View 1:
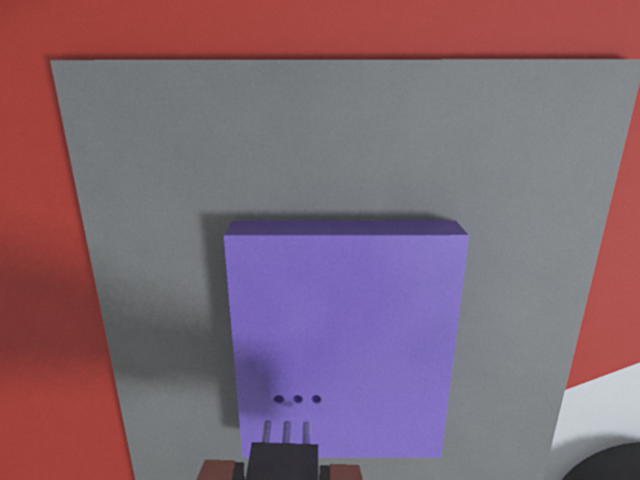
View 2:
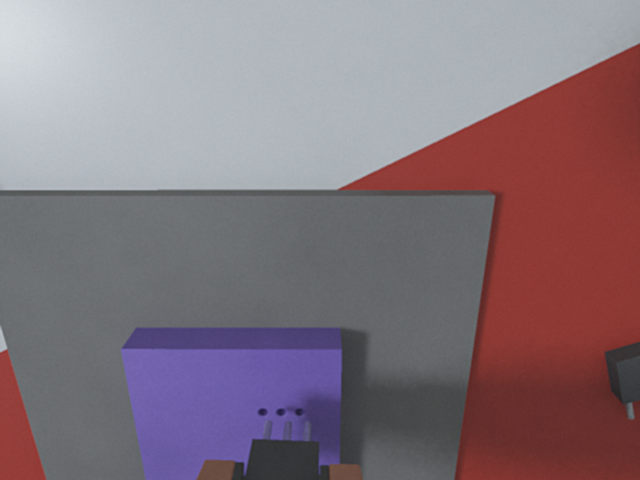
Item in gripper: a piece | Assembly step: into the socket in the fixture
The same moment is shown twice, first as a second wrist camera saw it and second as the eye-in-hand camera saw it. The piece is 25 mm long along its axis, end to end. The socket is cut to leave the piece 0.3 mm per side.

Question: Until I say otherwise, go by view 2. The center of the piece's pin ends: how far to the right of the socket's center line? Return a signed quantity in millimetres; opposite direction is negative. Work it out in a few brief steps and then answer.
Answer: Leading end at (288, 423), socket at (281, 412)
Gap along the axis ≈ 6.4 mm
Pushed straight in, it lands at (289, 406)
Its miss has a component of 7.7 px to the right
Scale that way ≈ 3.61 px/mm
Offset = 7.7 / 3.61 = 2.1 mm
Answer: 2.1
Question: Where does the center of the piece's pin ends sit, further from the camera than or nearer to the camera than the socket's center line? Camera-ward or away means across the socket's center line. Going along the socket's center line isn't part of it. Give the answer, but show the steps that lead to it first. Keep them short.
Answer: View 2: leading end at (288, 423), socket at (281, 412)
View 1: leading end at (287, 423), socket at (297, 399)
Let g be the gap along the axis, d the offset away from view 2's camera, and s the offset to the right in view 2
s ≈ 2.1 mm
In view 2 it looks 2.5 mm out along the axis: 0.68 g + 0.74 d - 0.01 s = 2.5
In view 1 it looks 6.0 mm out along the axis: 0.65 g - 0.76 d - 0.03 s = 6.0
Solving: g = 6.4 mm, d = -2.5 mm
Answer: nearer
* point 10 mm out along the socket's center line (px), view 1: (295, 426)
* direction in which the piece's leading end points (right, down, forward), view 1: [0.00, -0.40, 0.91]
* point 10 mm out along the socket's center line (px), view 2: (278, 440)
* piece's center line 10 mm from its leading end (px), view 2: (285, 452)
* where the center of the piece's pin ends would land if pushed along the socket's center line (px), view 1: (288, 406)
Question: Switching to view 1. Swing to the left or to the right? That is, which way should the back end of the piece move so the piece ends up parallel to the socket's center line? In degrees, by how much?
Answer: 0°
